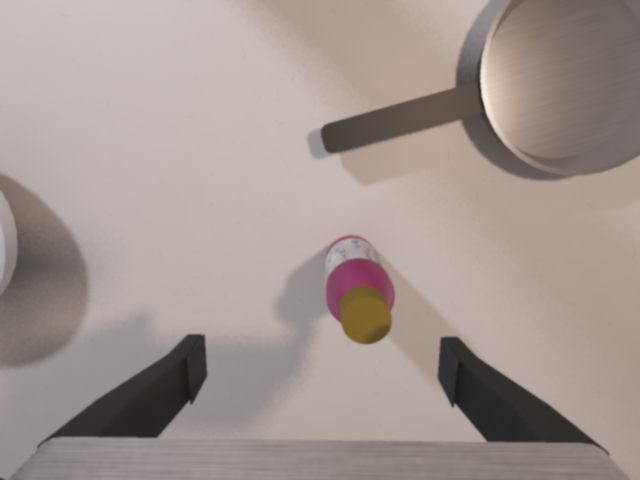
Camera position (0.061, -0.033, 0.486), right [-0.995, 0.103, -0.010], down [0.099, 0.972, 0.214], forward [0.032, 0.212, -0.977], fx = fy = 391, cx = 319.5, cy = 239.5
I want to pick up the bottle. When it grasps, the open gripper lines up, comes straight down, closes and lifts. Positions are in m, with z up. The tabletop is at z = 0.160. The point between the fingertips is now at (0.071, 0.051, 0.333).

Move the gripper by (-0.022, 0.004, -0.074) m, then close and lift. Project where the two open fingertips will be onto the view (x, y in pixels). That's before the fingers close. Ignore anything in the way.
(278, 298) and (441, 299)

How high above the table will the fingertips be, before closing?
0.099 m

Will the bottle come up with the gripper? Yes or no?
Yes

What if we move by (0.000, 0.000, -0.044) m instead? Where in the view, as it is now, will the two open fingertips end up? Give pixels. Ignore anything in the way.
(230, 314) and (415, 316)

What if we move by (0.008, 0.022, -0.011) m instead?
(204, 386) and (416, 388)

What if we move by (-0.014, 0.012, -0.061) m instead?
(263, 320) and (433, 321)

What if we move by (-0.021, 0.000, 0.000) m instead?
(254, 350) and (488, 353)
